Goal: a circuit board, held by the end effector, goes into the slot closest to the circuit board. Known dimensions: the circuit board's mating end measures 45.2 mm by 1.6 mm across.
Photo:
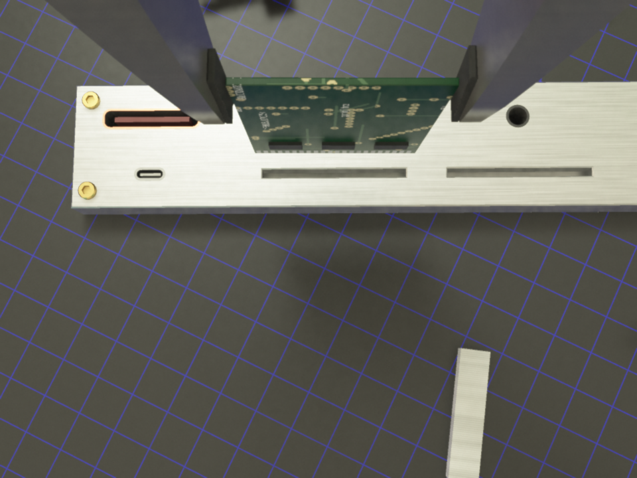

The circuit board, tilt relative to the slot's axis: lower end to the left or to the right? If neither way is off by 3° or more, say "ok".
ok
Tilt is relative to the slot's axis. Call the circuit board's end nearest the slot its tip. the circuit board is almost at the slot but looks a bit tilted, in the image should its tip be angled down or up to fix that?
its tip should be angled down.
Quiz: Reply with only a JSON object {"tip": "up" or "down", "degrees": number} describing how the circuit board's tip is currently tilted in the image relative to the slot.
{"tip": "up", "degrees": 3}
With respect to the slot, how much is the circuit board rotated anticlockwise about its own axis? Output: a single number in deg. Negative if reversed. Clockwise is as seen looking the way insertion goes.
0
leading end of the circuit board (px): (334, 150)
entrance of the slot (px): (334, 172)
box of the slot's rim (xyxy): [262, 168, 406, 177]
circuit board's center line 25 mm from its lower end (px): (337, 130)
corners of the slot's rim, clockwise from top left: (262, 169), (406, 168), (406, 176), (262, 177)
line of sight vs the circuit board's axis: 12°
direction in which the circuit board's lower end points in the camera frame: [0.00, 0.08, 1.00]
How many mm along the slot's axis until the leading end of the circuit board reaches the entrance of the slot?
Can't tell exactly when looking along the axis: roughly 23 to 48 mm. A look from the side would help.
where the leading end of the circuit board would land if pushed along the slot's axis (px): (334, 173)
